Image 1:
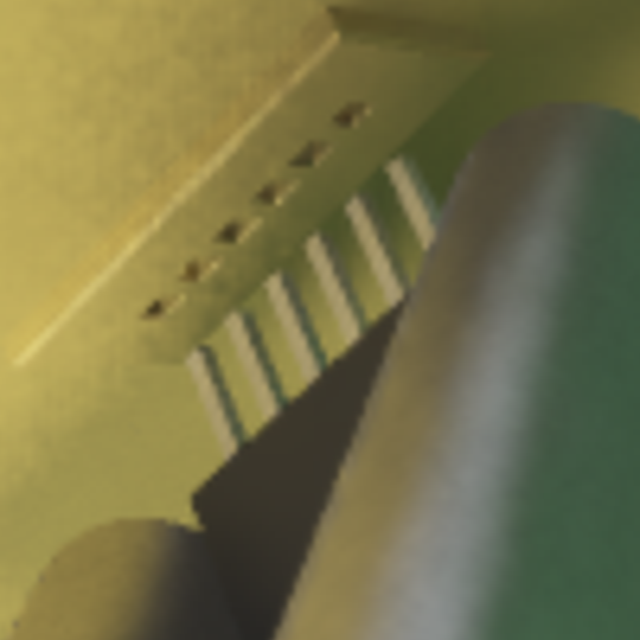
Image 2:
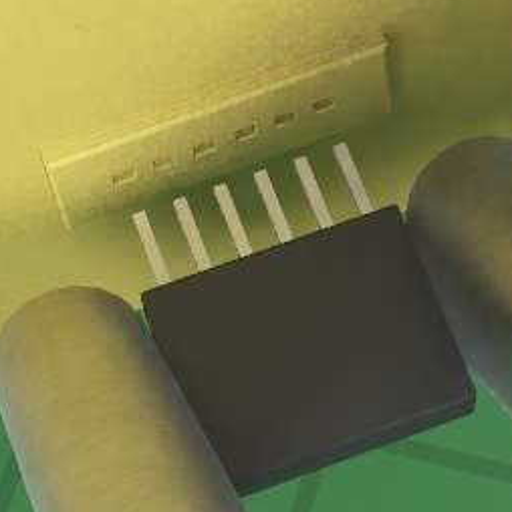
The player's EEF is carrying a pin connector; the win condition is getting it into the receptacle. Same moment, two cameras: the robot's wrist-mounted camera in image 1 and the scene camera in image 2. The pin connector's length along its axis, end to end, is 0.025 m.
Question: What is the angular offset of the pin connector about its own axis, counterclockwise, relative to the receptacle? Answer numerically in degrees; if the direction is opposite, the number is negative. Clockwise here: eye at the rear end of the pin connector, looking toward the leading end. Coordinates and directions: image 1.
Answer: -1
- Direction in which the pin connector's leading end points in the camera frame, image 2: [-0.36, -0.84, 0.39]
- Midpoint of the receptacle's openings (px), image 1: [255, 213]
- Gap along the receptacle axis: 2.9 mm
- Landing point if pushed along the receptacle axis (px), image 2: [227, 151]
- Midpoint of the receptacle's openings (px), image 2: [225, 141]
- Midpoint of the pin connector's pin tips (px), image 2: [239, 180]
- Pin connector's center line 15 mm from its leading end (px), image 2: [302, 340]
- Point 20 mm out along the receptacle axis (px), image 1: [380, 537]
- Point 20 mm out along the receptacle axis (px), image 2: [311, 348]
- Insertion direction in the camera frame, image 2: [-0.37, -0.82, 0.44]
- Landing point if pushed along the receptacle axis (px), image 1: [280, 215]
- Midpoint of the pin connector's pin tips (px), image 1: [297, 258]
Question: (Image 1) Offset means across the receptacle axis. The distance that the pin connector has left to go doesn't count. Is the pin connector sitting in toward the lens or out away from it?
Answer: out
